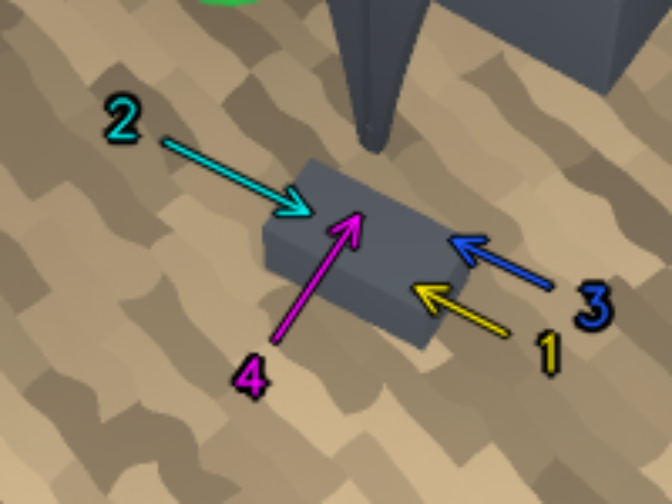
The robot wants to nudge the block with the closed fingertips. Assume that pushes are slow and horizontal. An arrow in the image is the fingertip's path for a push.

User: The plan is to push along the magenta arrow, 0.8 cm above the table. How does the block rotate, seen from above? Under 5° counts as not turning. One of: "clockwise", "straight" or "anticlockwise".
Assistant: clockwise

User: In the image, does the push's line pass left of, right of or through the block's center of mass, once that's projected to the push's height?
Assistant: Left of it

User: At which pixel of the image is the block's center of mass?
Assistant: (367, 253)

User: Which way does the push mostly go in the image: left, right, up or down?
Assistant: up
